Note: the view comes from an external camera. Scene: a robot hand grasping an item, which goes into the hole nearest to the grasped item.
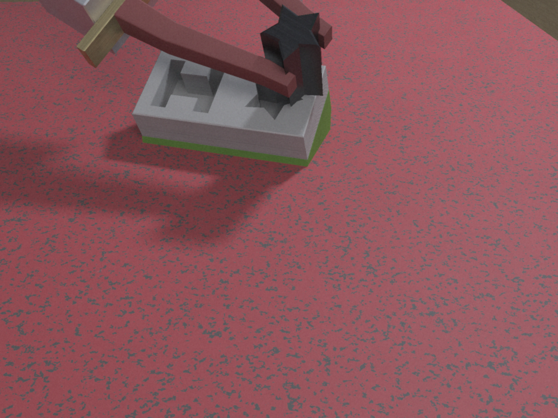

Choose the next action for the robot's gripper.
Swing the item's rear end 17° away from the viewer, pivoting on its tip. Roll it 21° anticlockwise, as seen from its rear end. Move the item 16.7 mm to the left and 3.2 mm toward the viewer. Then slide it straight in.

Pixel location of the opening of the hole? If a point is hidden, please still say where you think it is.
(273, 95)

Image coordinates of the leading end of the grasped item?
(299, 82)

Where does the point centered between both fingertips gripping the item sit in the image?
(310, 62)

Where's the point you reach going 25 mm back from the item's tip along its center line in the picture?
(296, 62)

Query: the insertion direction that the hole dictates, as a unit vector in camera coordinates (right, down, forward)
[0.14, 0.52, 0.84]

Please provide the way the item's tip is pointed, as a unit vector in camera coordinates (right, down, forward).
[0.08, 0.26, 0.96]

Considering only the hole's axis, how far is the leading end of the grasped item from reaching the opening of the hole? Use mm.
3.9 mm

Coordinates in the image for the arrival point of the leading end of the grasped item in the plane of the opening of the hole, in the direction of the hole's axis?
(300, 86)

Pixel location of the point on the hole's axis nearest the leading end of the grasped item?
(272, 91)

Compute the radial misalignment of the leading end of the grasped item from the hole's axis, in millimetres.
17.0
